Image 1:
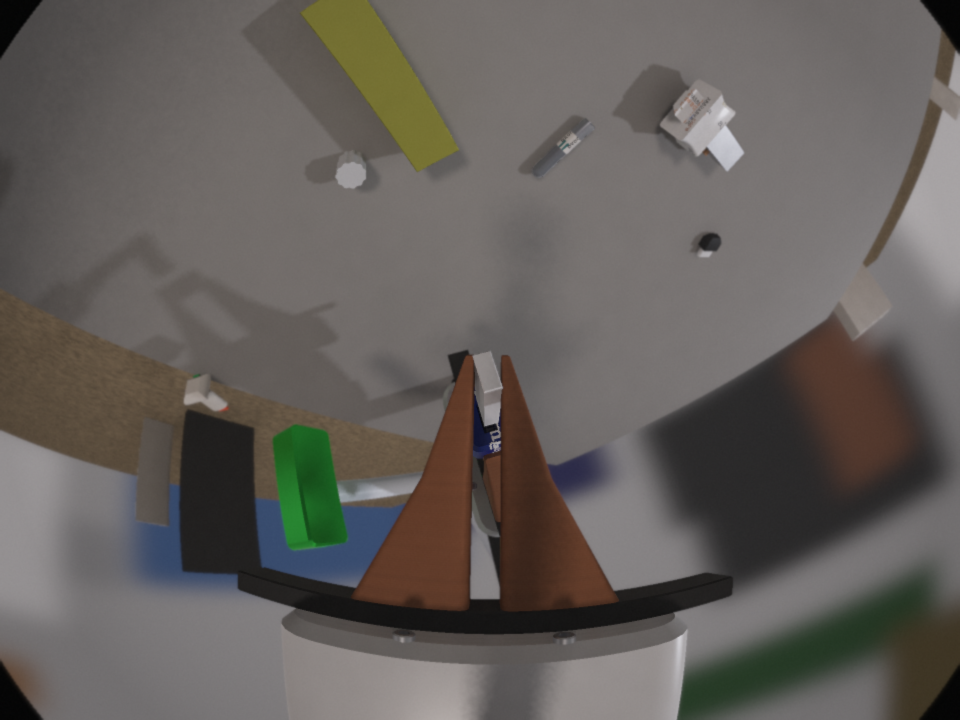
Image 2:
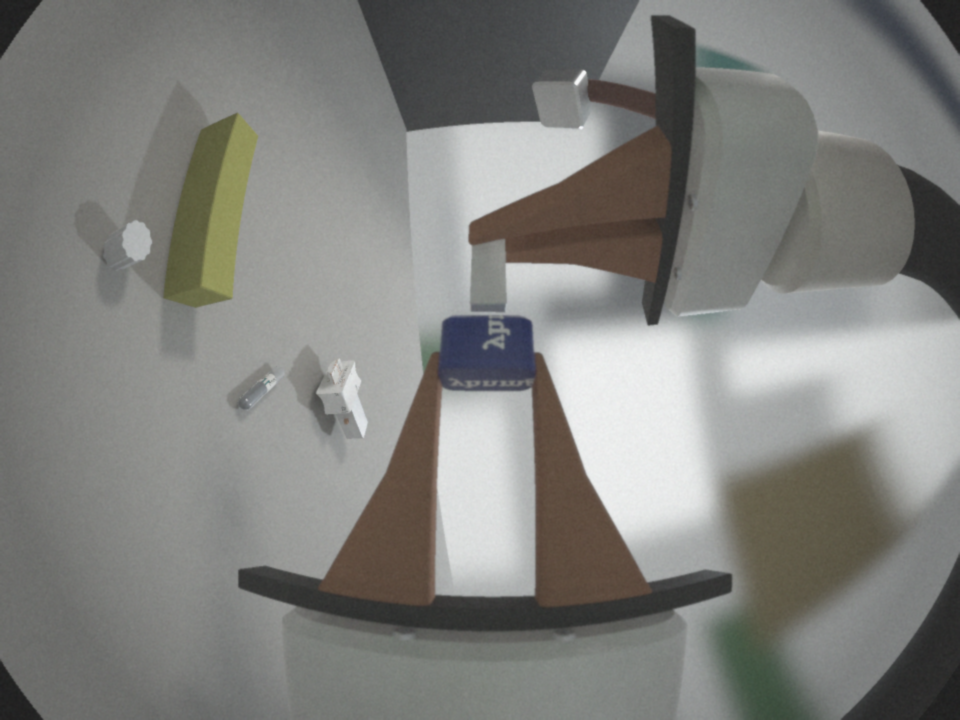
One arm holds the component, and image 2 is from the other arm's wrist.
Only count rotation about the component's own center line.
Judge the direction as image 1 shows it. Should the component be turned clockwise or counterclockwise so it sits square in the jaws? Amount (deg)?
17° clockwise
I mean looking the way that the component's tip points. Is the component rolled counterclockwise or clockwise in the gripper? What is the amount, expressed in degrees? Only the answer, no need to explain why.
17° counterclockwise
